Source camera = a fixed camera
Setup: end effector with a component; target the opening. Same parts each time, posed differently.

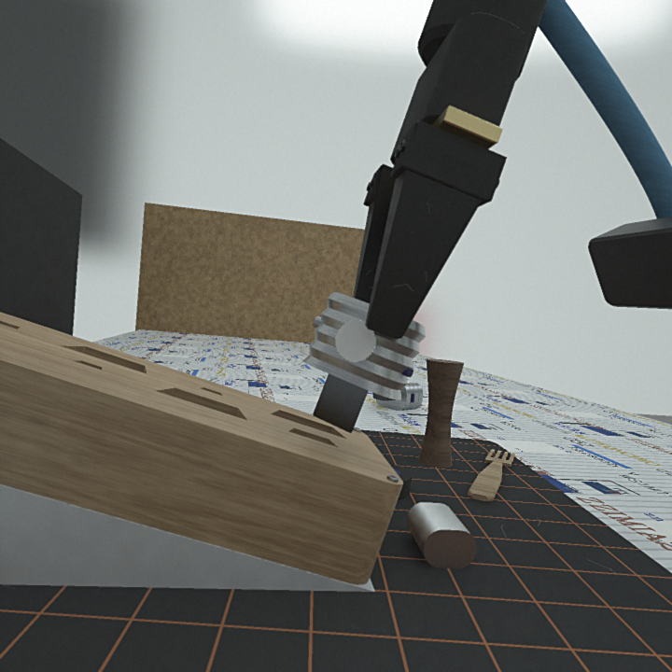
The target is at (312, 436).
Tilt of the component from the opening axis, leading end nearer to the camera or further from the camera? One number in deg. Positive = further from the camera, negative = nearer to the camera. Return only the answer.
0
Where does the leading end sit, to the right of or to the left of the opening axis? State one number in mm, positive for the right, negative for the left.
+7.3
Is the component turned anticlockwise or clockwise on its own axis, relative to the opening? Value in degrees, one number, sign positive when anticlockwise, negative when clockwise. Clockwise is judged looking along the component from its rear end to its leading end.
-29
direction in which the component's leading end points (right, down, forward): [-0.36, 0.93, 0.02]
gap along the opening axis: 8.1 mm

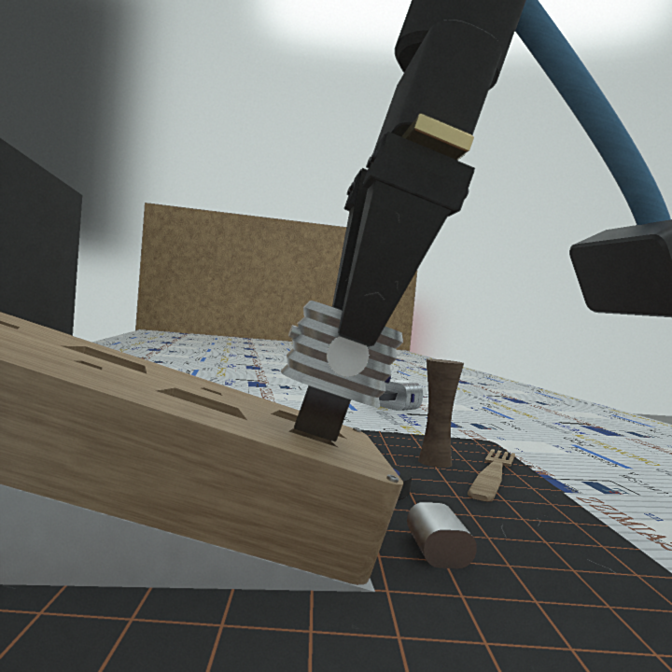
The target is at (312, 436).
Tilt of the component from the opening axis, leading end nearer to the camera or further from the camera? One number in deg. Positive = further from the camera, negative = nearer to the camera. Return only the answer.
0
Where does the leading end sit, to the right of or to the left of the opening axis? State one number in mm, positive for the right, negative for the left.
0.0
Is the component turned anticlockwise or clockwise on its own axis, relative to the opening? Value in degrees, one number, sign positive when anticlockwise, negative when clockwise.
0
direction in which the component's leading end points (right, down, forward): [-0.33, 0.94, 0.01]
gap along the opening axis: 1.6 mm

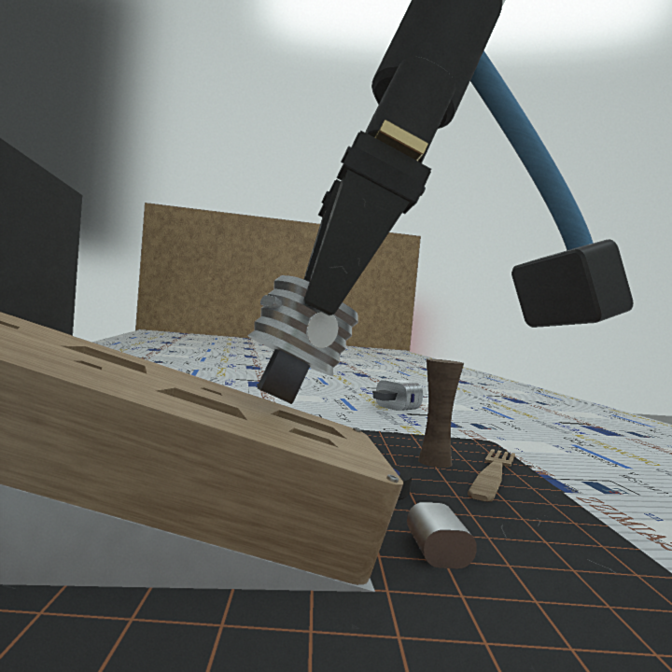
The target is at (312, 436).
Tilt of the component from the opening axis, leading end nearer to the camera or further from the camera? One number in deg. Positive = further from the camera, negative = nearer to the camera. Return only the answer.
-8
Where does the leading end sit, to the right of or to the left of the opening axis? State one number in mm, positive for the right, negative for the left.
-23.6
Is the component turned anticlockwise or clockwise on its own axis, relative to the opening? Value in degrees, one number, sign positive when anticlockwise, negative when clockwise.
+28
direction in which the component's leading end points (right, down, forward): [-0.41, 0.90, -0.14]
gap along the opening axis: 7.4 mm

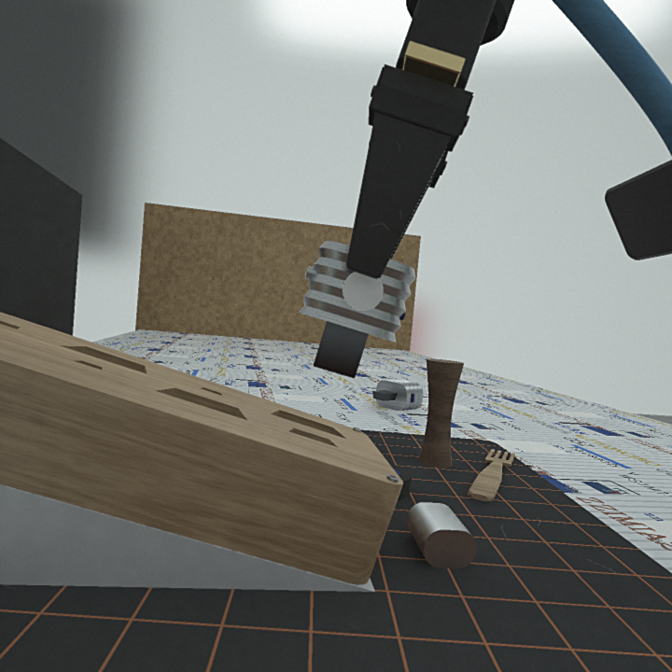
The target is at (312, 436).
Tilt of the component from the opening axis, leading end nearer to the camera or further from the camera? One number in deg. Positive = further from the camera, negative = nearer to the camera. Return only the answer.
0
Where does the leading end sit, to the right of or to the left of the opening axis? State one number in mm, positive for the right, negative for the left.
-1.2
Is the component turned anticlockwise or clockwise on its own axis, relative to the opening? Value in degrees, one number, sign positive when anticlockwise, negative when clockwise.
-1
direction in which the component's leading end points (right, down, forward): [-0.29, 0.96, 0.01]
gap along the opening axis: 29.2 mm

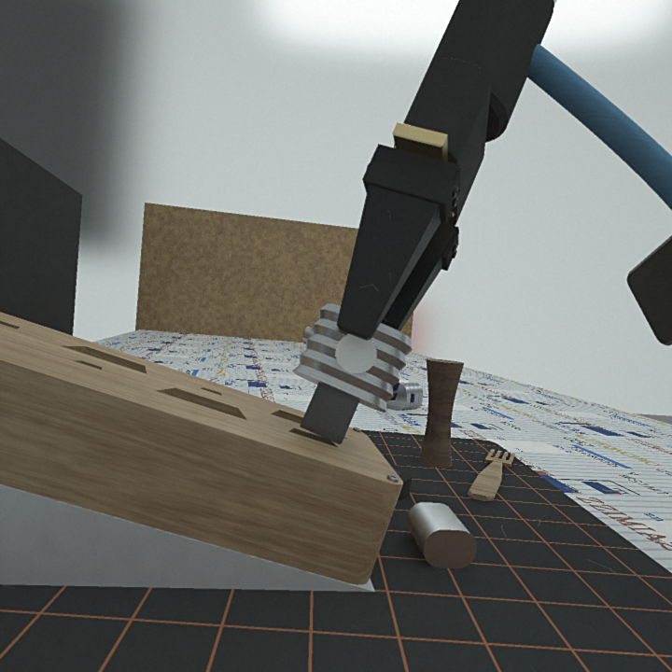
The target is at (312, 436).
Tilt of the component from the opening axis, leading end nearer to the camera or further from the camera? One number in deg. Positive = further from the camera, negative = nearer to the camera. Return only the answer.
-10
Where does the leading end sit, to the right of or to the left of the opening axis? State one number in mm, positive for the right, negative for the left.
+2.9
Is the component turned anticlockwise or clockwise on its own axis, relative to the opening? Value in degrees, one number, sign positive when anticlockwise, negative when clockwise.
-10
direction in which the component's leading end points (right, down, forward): [-0.40, 0.90, -0.16]
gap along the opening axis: 1.3 mm
